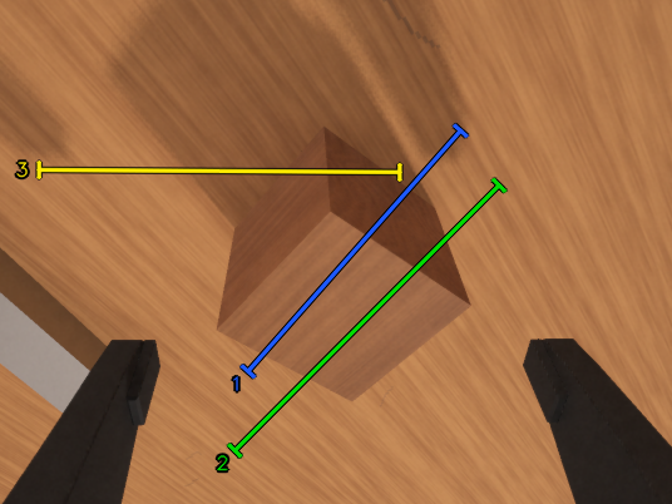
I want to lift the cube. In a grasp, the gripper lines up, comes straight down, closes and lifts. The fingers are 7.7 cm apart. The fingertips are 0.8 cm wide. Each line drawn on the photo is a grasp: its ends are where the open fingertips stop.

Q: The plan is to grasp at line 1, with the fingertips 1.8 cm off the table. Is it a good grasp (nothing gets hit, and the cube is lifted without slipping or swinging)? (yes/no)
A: yes
